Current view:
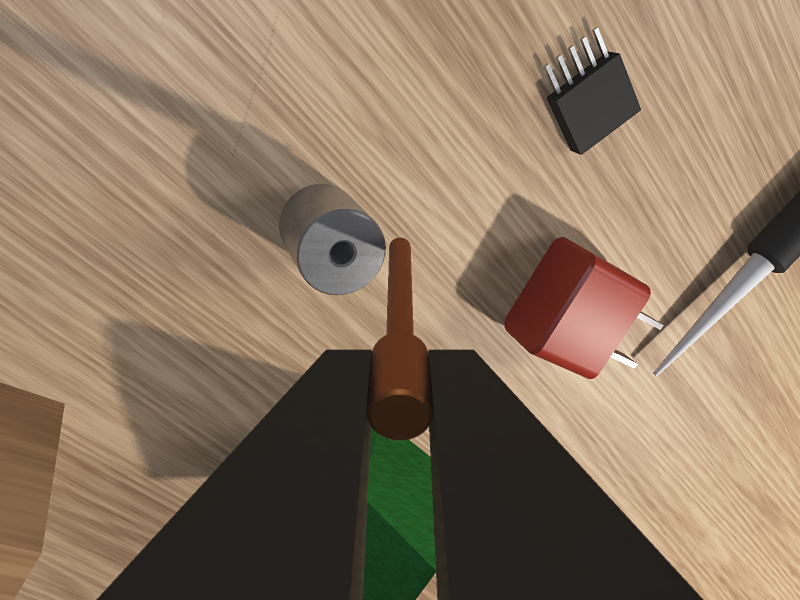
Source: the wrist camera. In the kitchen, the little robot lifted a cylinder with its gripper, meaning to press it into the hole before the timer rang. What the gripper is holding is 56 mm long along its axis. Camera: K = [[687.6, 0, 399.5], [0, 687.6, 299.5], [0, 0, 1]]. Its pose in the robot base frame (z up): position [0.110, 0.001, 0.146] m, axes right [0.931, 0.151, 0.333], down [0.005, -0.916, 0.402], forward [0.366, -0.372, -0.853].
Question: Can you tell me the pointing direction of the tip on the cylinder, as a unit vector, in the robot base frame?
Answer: [0.32, 0.11, -0.94]

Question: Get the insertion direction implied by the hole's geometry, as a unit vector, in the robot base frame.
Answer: [0.00, 0.00, -1.00]

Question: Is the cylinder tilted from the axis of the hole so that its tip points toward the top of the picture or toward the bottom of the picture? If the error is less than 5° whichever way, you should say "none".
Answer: none

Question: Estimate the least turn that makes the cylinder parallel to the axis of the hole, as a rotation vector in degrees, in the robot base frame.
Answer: [-6, 19, 0]

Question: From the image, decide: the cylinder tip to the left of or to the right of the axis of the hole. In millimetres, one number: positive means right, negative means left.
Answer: 12

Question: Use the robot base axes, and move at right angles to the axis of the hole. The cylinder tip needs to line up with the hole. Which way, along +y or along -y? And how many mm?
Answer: 2 mm -y

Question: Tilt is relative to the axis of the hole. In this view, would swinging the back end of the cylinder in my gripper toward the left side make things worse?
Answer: Yes

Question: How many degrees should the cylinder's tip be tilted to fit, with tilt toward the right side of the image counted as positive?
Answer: -19°

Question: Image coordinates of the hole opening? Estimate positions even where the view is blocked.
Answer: (342, 253)

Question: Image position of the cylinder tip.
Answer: (399, 246)

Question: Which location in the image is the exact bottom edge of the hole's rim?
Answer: (343, 265)

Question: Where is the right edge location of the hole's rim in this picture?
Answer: (354, 252)

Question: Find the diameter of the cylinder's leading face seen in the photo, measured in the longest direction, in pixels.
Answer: 17

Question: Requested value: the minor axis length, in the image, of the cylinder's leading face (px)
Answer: 16

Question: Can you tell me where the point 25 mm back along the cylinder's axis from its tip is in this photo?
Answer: (399, 305)

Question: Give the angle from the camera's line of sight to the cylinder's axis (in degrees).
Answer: 24

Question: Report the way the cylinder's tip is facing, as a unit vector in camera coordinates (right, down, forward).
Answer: [0.00, -0.48, 0.88]

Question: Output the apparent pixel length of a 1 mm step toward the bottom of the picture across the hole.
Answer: 4.6

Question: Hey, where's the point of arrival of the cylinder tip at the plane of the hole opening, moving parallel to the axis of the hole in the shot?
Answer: (398, 245)

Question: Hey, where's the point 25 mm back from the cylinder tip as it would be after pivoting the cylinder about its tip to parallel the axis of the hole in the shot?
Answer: (447, 294)

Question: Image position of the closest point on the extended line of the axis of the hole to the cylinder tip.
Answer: (343, 255)
